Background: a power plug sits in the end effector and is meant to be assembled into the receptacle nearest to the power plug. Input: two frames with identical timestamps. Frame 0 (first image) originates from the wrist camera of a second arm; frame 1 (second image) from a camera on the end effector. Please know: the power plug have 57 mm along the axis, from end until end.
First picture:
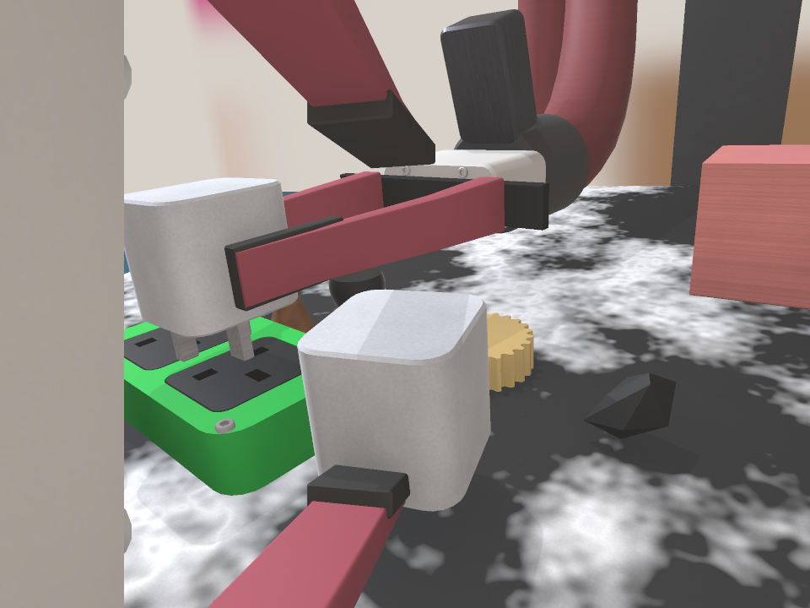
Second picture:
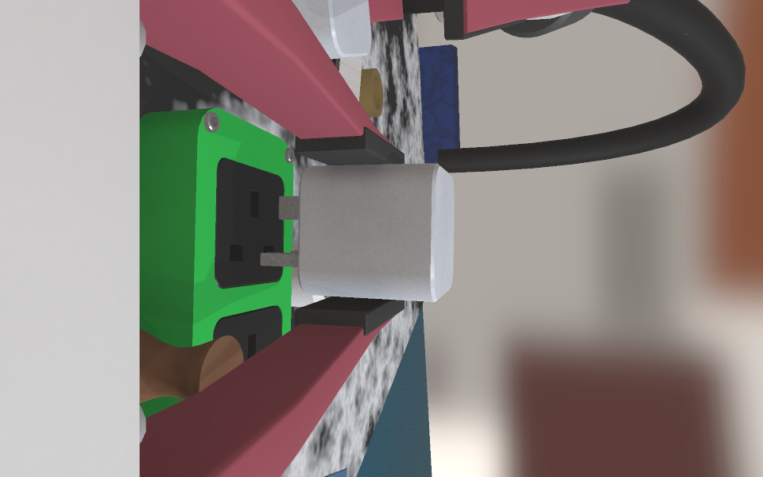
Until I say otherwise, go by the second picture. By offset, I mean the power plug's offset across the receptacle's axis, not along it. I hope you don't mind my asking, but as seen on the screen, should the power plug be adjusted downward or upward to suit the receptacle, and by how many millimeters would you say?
Upward, 1 mm
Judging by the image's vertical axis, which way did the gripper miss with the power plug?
Down
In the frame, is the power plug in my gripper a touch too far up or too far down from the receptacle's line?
down
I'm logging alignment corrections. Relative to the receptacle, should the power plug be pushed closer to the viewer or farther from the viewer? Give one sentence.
It should be pushed closer to the viewer.
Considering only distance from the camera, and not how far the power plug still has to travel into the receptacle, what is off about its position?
It is too far from the camera
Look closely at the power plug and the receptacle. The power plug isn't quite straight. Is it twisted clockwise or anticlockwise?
anticlockwise
